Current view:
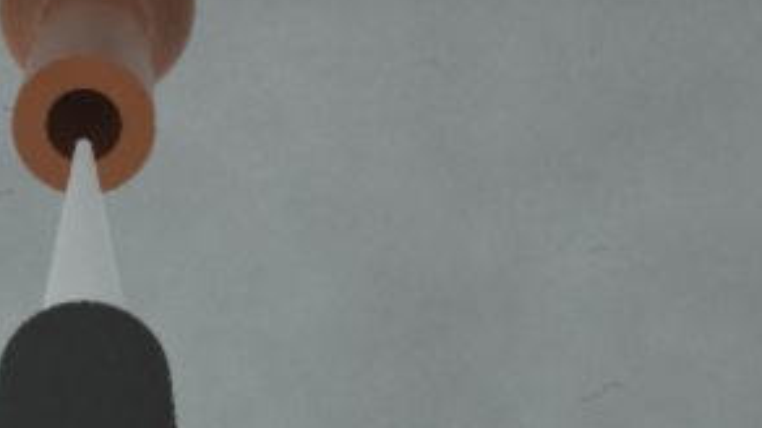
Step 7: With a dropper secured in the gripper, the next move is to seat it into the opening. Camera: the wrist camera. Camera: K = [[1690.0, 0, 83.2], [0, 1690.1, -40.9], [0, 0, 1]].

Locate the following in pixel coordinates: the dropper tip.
(83, 146)

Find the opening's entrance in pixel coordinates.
(83, 125)

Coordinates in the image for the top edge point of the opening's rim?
(83, 88)

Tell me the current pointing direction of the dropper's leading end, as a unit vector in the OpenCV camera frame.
[0.00, -0.18, 0.98]

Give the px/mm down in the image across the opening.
10.6

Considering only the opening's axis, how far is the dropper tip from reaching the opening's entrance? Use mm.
Hard to tell from nearly end-on: roughly 2 to 18 mm. A look from the side would help.

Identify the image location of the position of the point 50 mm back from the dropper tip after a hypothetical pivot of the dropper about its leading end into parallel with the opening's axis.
(63, 356)

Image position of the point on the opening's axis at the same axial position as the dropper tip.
(82, 143)

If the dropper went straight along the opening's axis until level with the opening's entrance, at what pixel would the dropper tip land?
(85, 127)

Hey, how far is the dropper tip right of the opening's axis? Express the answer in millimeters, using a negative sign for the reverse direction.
0

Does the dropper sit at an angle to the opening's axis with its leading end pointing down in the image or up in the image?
up

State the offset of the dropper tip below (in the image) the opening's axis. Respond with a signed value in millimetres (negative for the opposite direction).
0

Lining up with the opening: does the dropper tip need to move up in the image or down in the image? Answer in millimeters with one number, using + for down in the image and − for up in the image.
0

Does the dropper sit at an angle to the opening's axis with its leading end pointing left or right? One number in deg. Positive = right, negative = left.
-1
